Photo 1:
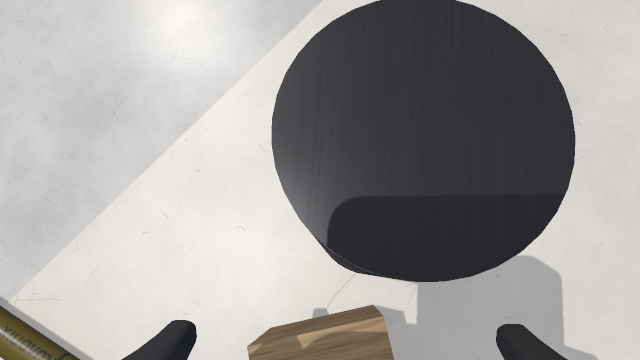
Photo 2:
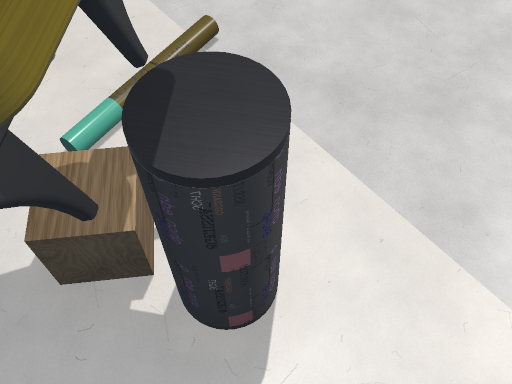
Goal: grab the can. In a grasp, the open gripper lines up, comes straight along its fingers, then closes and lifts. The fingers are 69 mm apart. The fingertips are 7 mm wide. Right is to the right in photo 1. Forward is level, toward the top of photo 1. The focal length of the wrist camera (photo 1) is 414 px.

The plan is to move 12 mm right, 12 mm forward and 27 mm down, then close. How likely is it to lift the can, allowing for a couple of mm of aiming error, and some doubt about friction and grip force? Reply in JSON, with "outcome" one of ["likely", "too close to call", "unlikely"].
{"outcome": "unlikely"}

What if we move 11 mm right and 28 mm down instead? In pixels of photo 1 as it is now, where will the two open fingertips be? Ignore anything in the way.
(264, 318) and (499, 321)

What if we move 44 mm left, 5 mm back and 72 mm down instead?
(149, 317) and (317, 319)

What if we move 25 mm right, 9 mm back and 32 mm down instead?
(310, 348) and (544, 352)
